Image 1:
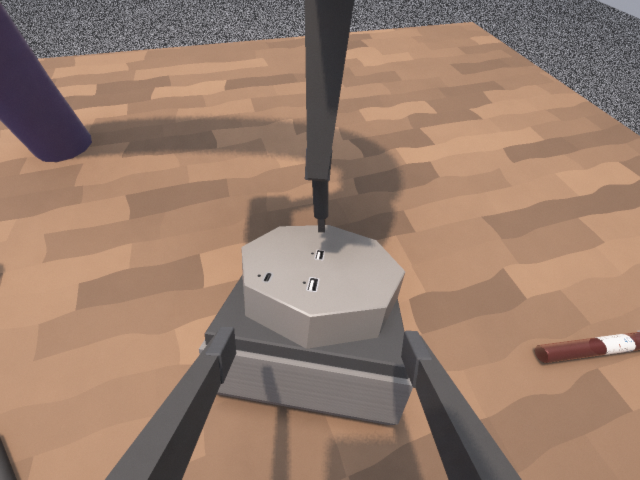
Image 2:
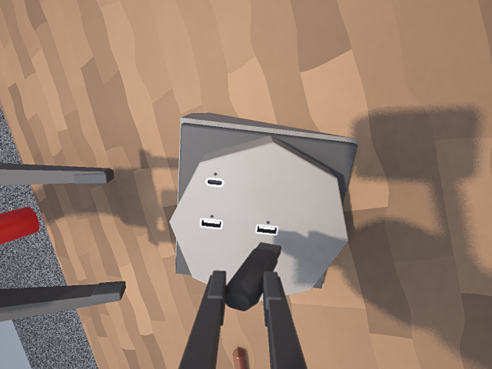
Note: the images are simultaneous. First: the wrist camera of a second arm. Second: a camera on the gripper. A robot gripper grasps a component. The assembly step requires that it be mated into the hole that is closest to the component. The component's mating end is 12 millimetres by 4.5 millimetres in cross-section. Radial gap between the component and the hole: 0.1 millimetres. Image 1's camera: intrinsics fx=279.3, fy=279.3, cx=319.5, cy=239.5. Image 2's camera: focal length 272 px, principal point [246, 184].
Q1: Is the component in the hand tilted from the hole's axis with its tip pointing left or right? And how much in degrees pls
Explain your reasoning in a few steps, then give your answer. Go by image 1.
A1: Tip at [321, 226]
30 mm back along its center line: [320, 189]
If it were straight, that would be at [327, 182]
The difference has a component of 5.4 px left
At about 1.66 px/mm, that's 5.4 / 1.66 = 3.3 mm
Its tail end leans asin(3.3 / 30) = 6° that way, so its tip points right
=> 6 deg right
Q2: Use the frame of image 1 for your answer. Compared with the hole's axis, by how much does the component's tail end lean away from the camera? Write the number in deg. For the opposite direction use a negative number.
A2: -19
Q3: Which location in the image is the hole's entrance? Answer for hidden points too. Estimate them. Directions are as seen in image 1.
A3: [319, 254]
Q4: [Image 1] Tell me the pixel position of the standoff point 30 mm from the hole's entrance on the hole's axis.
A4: [324, 215]
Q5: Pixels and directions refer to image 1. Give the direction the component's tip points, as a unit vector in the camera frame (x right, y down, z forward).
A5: [0.03, 0.69, 0.72]
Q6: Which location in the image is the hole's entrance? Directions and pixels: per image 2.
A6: [266, 229]
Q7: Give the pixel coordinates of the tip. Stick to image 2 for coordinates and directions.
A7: [270, 247]
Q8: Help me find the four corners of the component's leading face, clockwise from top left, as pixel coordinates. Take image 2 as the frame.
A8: [260, 241], [281, 245], [280, 253], [259, 249]
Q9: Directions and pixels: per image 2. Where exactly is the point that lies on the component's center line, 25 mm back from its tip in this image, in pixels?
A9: [257, 269]
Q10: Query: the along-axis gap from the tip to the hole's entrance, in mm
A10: 21.5
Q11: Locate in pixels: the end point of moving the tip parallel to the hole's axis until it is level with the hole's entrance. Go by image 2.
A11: [268, 228]
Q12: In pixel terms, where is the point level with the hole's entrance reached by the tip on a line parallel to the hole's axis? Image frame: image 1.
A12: [318, 254]
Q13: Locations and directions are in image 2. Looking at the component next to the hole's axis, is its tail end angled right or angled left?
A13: left
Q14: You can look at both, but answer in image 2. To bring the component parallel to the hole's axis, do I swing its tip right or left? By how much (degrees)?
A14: 17 deg left
